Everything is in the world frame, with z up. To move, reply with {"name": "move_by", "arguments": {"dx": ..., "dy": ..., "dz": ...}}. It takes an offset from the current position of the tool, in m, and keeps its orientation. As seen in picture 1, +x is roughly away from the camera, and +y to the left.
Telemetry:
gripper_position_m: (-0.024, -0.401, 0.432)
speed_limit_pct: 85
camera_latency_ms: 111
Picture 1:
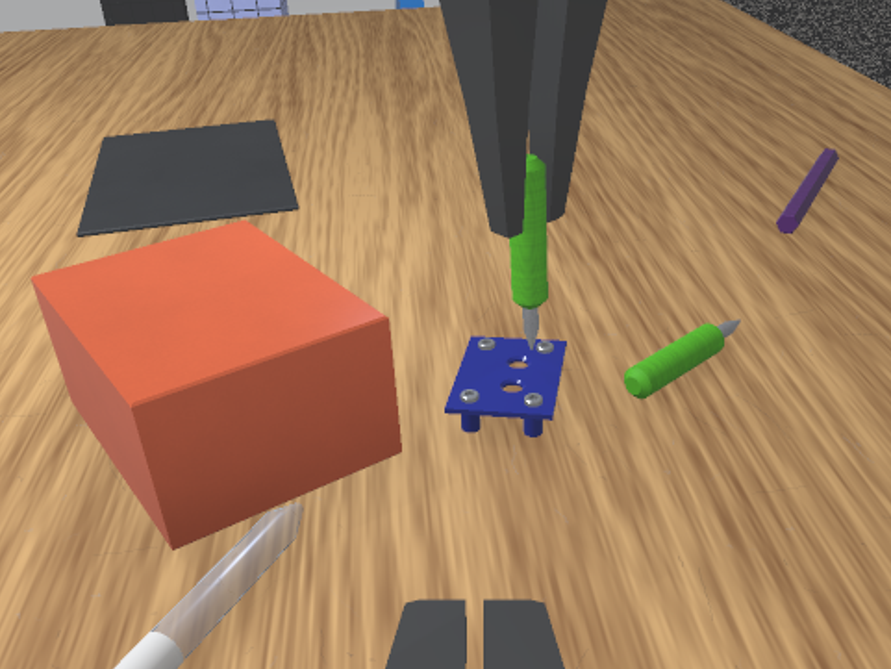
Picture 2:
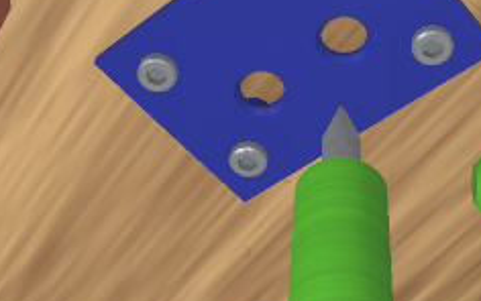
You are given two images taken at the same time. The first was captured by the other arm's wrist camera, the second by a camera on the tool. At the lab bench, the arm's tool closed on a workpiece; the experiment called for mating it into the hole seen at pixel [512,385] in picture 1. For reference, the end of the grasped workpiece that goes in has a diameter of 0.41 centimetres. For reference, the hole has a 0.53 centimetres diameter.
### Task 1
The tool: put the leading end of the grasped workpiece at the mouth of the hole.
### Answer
{"name": "move_by", "arguments": {"dx": -0.008, "dy": 0.006, "dz": -0.006}}
